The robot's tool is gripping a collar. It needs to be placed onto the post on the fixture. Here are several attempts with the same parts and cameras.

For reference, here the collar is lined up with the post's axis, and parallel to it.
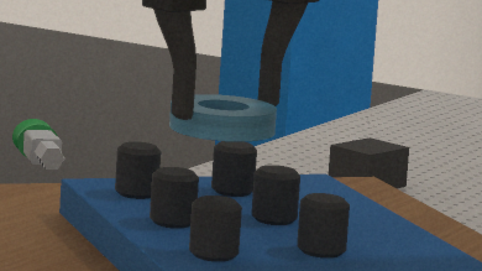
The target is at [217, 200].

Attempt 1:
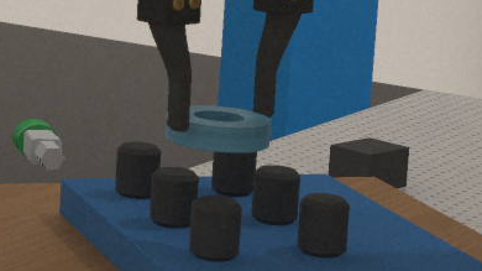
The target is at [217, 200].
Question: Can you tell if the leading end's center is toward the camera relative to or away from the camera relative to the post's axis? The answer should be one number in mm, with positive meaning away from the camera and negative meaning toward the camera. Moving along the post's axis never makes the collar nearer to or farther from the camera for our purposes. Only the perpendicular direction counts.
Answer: +6.1
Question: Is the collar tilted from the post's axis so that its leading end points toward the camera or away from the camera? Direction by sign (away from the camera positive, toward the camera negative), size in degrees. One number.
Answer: 0
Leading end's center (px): [217, 140]
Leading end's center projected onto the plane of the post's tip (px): [213, 196]

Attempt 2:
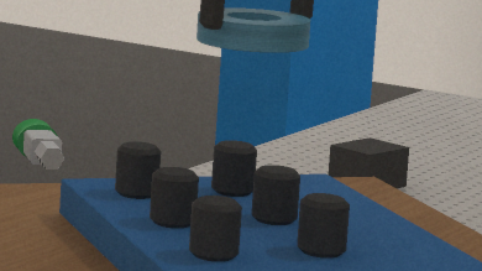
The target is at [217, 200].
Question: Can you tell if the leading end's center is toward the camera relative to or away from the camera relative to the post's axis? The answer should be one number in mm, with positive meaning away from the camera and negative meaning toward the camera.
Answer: -29.5
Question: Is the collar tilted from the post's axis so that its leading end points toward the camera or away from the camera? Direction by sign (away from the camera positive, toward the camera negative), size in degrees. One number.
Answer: 0
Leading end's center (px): [252, 42]
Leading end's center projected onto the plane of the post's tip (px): [239, 223]

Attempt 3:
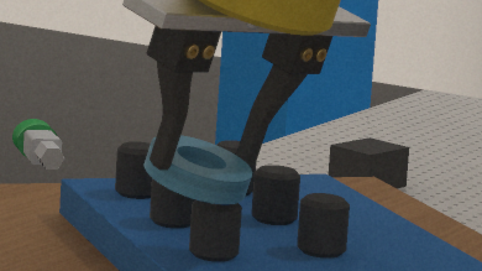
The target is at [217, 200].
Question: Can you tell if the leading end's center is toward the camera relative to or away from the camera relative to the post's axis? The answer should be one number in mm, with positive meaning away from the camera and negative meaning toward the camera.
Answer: -3.6
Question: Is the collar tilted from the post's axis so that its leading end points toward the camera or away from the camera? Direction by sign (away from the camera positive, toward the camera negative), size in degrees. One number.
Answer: +6
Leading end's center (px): [194, 180]
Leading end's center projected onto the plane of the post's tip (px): [192, 201]

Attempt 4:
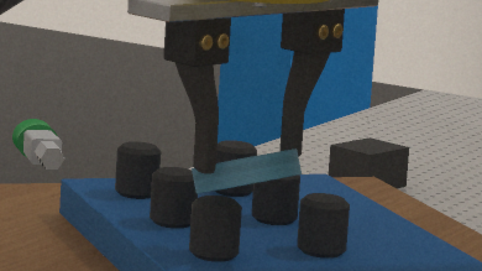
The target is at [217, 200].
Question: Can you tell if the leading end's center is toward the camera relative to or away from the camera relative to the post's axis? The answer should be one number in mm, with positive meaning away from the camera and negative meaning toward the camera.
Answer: -10.0
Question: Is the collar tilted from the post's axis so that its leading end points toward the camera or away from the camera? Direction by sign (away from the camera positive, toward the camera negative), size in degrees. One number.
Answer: -14
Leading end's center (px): [249, 184]
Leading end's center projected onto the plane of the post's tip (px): [247, 209]

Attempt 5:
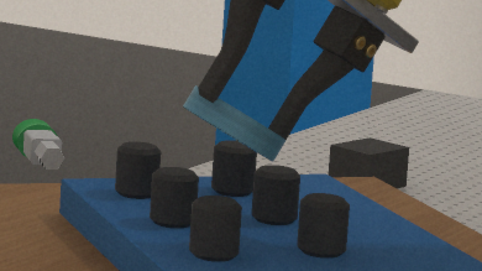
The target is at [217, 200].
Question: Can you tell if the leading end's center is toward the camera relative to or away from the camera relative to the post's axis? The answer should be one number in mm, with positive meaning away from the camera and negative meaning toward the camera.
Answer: +1.0
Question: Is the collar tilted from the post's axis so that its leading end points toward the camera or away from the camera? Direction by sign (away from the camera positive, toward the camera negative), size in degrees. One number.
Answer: -13
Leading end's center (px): [227, 134]
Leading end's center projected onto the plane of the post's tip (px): [223, 200]

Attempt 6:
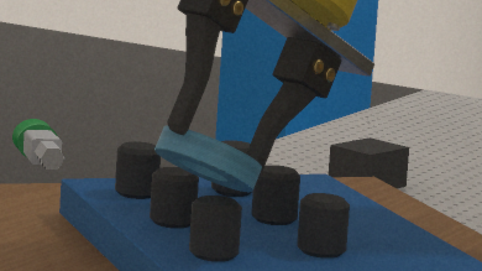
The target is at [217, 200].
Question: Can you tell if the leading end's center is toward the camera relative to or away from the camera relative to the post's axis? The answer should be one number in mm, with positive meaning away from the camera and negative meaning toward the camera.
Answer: -6.0
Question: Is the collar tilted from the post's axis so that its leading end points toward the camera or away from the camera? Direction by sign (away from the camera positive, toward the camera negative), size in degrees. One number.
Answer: -22
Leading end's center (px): [203, 170]
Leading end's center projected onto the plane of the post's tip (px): [201, 203]

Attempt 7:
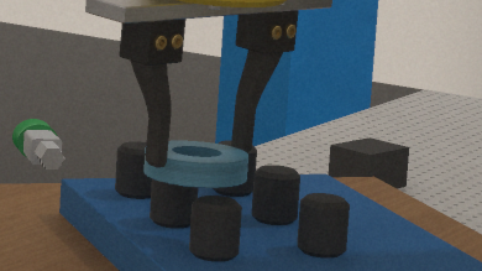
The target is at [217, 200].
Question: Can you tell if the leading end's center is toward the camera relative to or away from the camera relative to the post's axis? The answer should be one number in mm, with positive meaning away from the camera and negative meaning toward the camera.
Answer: +10.0
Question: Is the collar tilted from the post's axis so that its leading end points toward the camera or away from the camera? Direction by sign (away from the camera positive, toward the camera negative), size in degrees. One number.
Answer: -1
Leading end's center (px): [195, 175]
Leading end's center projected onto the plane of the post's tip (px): [194, 192]
